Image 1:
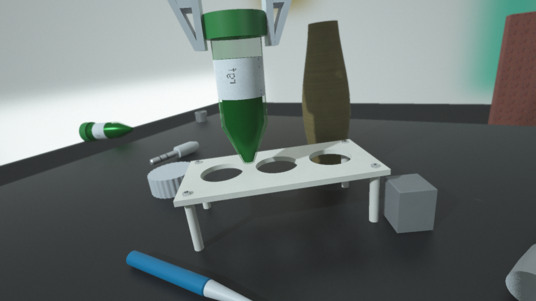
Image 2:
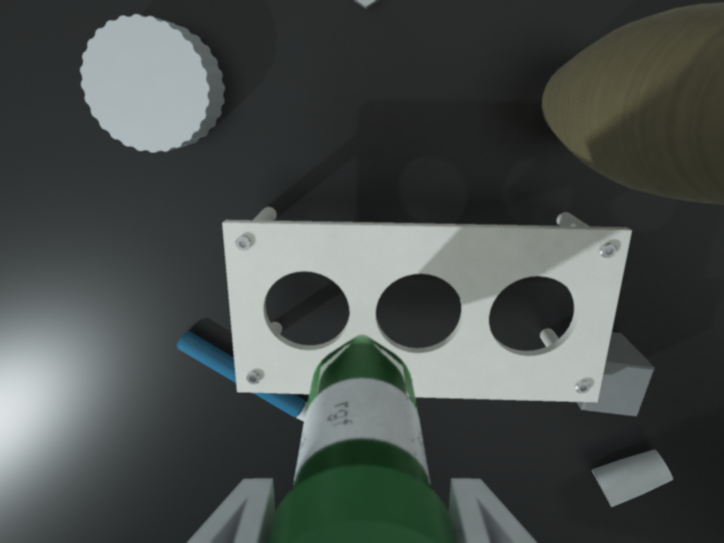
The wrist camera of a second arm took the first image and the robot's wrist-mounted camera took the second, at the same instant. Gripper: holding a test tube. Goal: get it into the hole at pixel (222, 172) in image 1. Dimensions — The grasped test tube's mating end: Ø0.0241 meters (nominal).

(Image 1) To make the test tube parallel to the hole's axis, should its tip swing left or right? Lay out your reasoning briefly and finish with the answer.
Tip at (248, 162)
50 mm back along its center line: (239, 68)
If it were straight, that would be at (235, 68)
The difference has a component of 3.5 px right
At about 2.04 px/mm, that's 3.5 / 2.04 = 1.7 mm
Its tail end leans asin(1.7 / 50) = 2° that way, so its tip points left
=> right

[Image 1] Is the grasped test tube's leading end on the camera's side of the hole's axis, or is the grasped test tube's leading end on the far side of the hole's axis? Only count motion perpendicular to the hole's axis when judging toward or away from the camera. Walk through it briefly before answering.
Image 1: tip at (248, 162), hole at (222, 172)
Image 2: tip at (362, 344), hole at (306, 311)
Let g be the gap along the axis, d the offset away from image 1's camera, and s the offset to the right in image 1
s ≈ 15.7 mm
In image 1 it looks 2.6 mm out along the axis: 0.92 g + 0.39 d - 0.02 s = 2.6
In image 2 it looks 3.7 mm out along the axis: 0.44 g - 0.83 d - 0.34 s = 3.7
Solving: g = 6.4 mm, d = -7.5 mm
=> camera's side

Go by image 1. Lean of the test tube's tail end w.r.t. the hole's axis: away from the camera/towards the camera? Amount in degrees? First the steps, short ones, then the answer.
If it were straight, the test tube would be seen about 68° from end-on
It's seen about 68° from end-on
Its tail end leans 68 - 68 = 0°
=> 0 degrees

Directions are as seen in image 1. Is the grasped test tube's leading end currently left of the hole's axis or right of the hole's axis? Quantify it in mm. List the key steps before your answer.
Tip at (248, 162), hole at (222, 172)
Gap along the axis ≈ 6.3 mm
Pushed straight in, it lands at (250, 172)
Its miss has a component of 27.8 px right
Scale that way ≈ 1.77 px/mm
Offset = 27.8 / 1.77 = 15.7 mm
=> right, 15.7 mm
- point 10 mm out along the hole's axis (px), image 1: (219, 156)
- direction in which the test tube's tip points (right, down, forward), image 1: [0.07, 0.94, 0.33]
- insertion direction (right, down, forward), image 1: [0.11, 0.94, 0.33]
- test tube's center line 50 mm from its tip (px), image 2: (362, 474)
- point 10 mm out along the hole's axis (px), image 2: (301, 327)
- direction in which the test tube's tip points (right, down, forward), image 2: [0.00, -0.35, 0.94]
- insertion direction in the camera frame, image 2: [0.03, -0.34, 0.94]
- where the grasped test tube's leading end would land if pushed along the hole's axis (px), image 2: (362, 333)

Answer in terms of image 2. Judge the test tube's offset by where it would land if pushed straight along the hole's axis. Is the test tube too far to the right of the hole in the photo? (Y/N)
Y

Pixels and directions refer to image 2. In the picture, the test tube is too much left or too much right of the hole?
Too much right
